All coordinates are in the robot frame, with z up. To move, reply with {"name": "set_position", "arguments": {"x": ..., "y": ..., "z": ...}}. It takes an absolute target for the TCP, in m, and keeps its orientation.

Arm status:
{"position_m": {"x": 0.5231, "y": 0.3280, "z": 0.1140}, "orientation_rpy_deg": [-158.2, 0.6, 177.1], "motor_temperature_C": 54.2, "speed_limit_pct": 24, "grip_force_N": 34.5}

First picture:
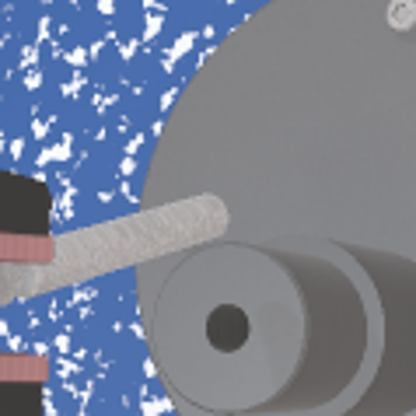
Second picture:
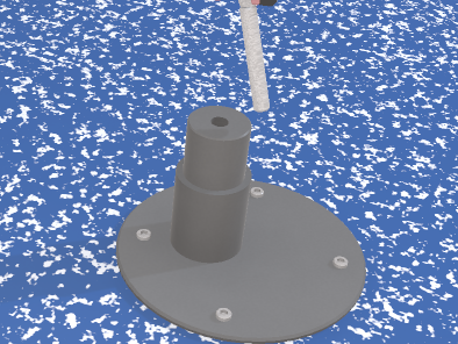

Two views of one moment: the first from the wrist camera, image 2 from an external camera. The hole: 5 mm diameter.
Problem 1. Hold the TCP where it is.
{"name": "set_position", "arguments": {"x": 0.5231, "y": 0.3280, "z": 0.1140}}
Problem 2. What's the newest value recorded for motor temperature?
54.2 C
